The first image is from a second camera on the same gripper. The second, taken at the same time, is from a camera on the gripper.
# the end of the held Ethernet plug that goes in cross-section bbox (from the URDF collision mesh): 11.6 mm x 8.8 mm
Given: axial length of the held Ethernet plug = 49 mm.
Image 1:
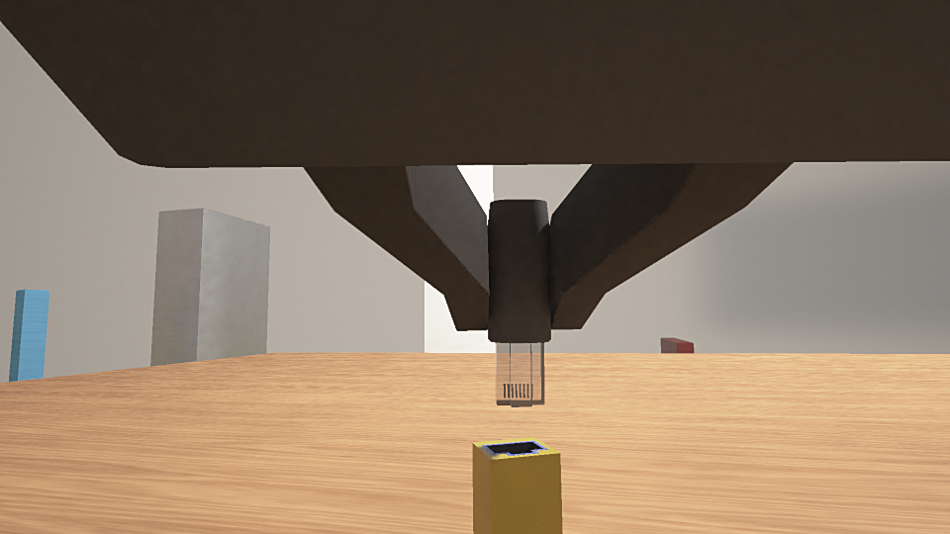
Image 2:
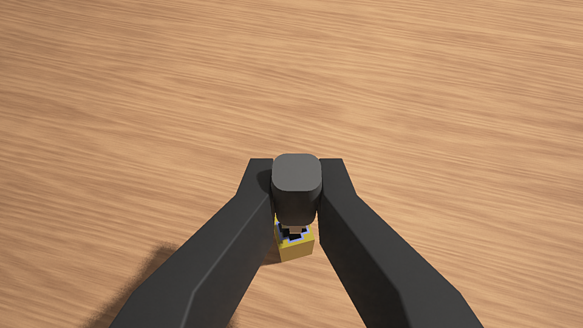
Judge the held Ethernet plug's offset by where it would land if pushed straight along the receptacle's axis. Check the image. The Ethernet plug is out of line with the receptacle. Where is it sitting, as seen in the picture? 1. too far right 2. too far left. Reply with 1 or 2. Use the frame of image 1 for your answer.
1
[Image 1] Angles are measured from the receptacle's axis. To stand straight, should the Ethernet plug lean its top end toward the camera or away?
away
